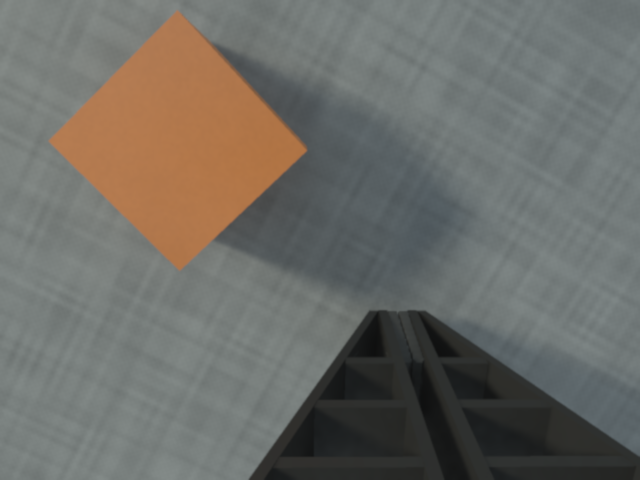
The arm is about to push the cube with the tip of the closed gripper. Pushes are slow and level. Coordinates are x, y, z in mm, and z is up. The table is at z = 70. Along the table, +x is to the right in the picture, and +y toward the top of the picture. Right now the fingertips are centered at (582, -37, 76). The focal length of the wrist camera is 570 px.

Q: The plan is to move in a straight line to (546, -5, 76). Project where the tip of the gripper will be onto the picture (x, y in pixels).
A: (191, 168)

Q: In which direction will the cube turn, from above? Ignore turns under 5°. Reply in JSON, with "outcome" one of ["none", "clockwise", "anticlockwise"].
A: {"outcome": "clockwise"}
